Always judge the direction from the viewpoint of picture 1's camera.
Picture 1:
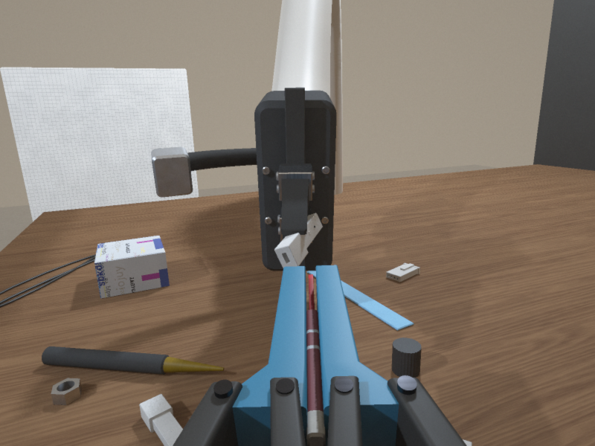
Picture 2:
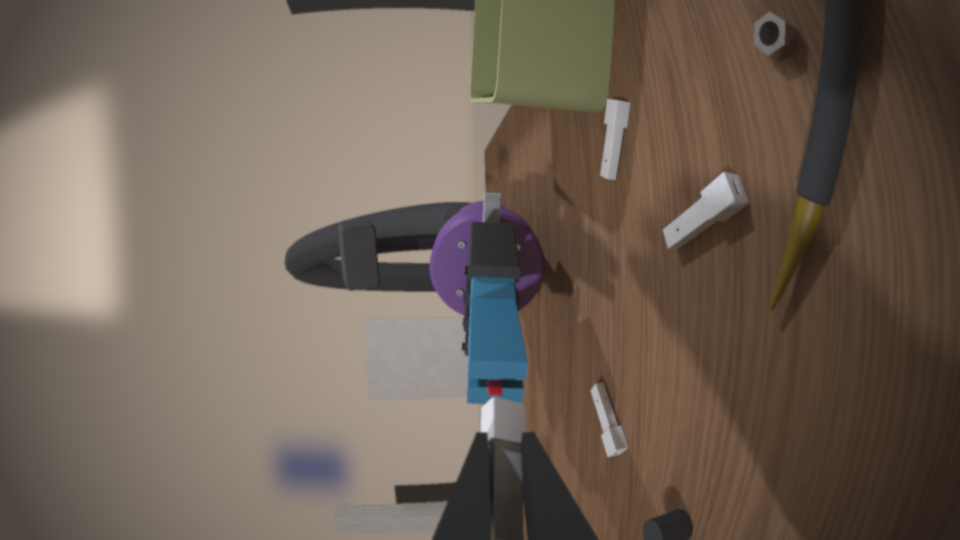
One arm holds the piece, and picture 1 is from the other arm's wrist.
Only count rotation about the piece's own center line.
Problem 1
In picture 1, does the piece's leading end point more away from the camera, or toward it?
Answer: Toward

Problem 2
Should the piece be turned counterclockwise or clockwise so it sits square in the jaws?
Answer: Clockwise
